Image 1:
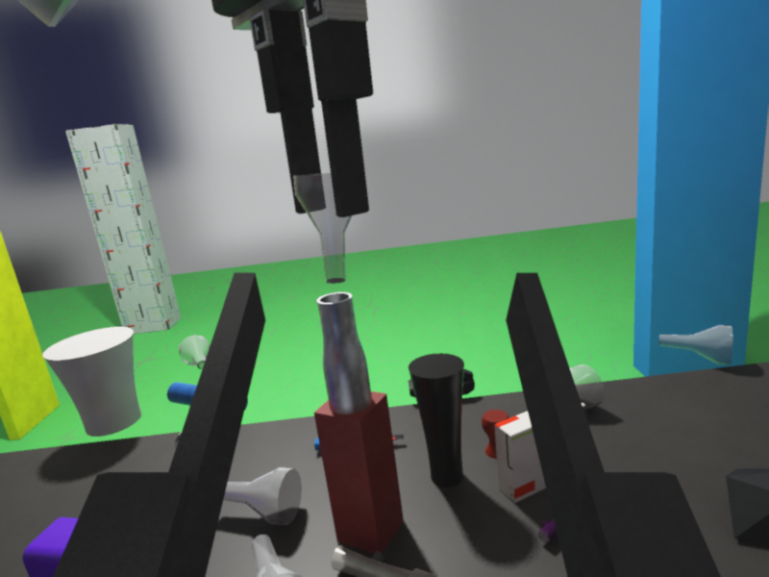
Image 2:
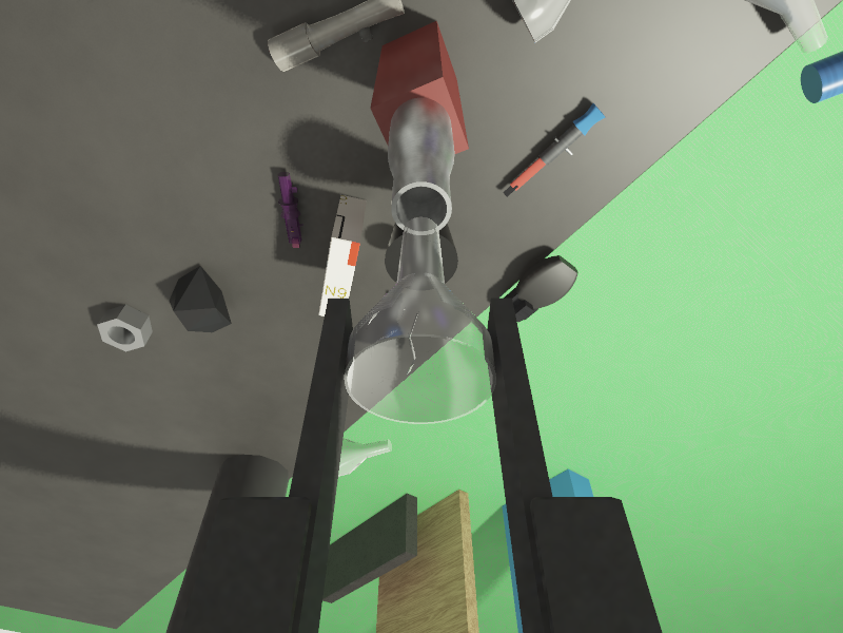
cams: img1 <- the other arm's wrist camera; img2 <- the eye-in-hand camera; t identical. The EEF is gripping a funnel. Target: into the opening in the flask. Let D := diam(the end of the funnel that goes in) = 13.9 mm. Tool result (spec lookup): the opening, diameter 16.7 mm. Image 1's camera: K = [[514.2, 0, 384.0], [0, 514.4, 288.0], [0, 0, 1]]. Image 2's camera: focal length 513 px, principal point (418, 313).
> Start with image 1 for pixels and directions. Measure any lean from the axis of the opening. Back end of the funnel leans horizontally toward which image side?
Right
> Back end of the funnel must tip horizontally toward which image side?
Left
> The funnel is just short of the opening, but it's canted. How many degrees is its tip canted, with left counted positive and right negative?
+5°
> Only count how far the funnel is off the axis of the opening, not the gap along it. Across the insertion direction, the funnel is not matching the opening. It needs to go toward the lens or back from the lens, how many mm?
Toward the lens, 1 mm.
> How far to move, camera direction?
1 mm toward the camera.
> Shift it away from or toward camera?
Toward
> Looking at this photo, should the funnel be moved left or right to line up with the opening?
It should be moved left.
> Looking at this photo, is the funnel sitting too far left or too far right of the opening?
It's sitting too far right.
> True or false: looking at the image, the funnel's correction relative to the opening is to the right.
False
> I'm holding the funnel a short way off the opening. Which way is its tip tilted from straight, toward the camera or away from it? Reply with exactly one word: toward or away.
toward
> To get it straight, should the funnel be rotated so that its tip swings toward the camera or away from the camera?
Away from the camera
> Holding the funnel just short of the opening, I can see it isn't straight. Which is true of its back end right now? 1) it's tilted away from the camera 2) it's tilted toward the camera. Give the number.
1
